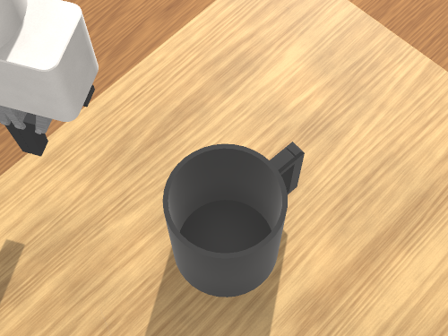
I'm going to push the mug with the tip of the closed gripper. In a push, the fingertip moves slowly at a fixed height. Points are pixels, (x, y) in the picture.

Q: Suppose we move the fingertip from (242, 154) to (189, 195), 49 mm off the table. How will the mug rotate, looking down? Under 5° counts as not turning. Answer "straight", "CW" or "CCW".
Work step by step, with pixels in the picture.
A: In the picture, it goes mostly left.
The center of mass is at (231, 222). Projected to the push's height, it's at (231, 217).
The push's line passes above the center of mass.
Pushing left, above the center of mass, turns it counterclockwise.
Answer: CCW
